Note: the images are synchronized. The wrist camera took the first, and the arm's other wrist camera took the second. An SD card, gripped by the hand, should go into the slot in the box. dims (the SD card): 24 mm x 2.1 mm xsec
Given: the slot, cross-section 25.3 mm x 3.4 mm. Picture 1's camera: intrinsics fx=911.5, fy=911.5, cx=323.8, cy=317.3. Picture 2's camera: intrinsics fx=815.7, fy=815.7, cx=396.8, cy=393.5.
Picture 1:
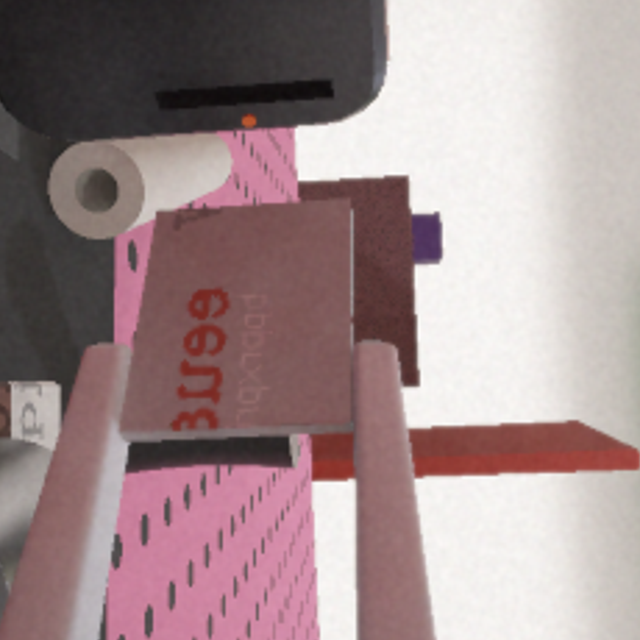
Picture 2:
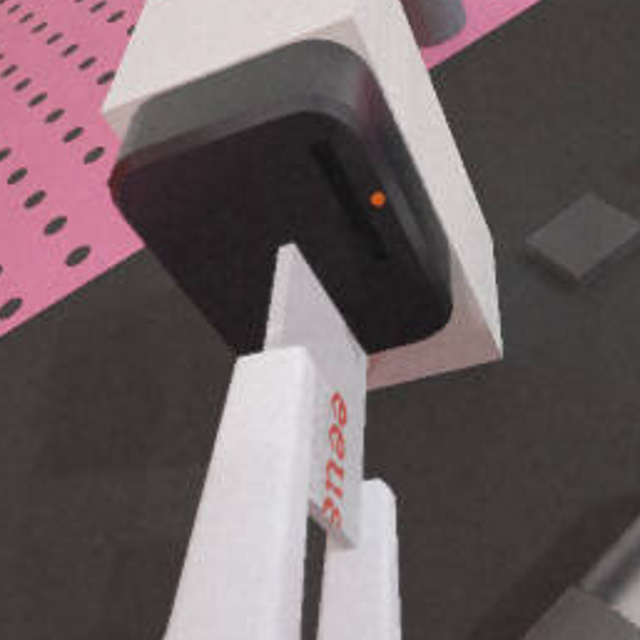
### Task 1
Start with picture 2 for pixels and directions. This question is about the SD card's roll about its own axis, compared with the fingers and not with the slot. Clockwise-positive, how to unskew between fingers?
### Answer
+4°
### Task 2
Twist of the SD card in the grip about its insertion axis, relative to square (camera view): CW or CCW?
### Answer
CCW
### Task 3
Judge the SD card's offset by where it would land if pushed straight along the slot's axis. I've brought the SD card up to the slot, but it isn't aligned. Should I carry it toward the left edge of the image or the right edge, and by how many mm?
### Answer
The right edge, 2.6 mm
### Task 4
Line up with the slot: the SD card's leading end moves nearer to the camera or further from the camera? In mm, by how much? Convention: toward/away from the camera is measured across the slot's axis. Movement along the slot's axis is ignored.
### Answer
Further, 2.0 mm
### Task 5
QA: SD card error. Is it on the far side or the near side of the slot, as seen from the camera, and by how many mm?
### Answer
Near side, 2.0 mm
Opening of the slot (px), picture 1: [244, 94]
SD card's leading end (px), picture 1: [253, 209]
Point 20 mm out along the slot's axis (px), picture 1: [234, 193]
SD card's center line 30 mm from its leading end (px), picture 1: [237, 416]
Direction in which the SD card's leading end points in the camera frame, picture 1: [0.01, -0.79, 0.62]
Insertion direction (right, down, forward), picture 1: [0.01, -0.79, 0.62]
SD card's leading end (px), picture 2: [326, 305]
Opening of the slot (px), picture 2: [352, 206]
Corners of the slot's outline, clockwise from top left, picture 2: [307, 146], [328, 139], [390, 258], [372, 264]
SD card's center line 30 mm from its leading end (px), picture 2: [310, 489]
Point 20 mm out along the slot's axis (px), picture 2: [345, 294]
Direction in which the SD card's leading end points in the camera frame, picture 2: [0.01, -0.79, 0.62]
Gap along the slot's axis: 24.5 mm
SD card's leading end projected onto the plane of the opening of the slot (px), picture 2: [336, 194]
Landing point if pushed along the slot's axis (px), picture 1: [264, 85]
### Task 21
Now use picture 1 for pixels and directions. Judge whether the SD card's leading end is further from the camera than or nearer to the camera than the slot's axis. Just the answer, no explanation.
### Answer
Nearer
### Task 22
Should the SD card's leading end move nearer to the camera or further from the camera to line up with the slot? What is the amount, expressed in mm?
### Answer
Further, 2.0 mm
